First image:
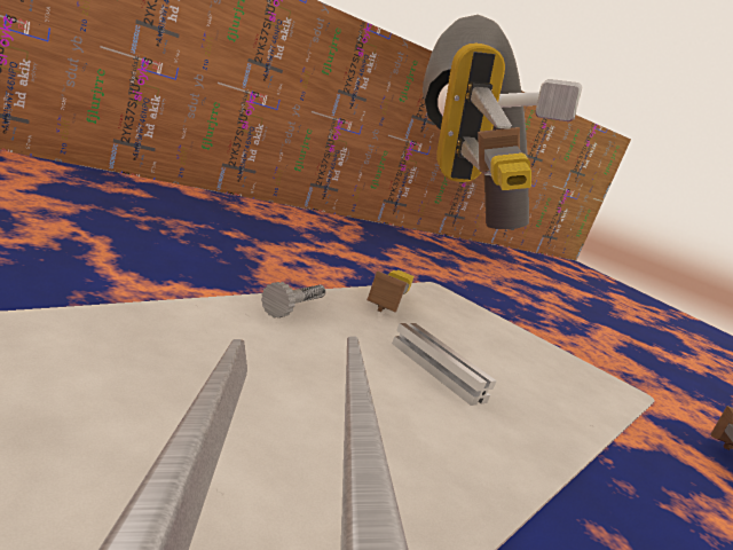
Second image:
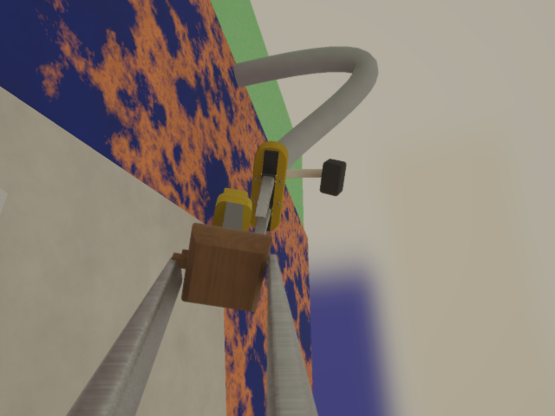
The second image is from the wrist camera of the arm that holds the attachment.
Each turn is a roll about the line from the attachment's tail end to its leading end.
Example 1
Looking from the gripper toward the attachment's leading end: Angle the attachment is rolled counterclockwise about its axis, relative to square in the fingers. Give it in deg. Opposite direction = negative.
-13
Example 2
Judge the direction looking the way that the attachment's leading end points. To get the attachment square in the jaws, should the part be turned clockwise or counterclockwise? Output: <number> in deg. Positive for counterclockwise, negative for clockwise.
13
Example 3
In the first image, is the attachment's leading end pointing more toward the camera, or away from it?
toward
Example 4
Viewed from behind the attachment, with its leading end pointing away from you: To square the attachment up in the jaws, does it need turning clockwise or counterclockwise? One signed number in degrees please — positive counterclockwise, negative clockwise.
13
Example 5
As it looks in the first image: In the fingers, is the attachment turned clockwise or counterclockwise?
counterclockwise
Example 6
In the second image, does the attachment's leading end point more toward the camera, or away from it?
away
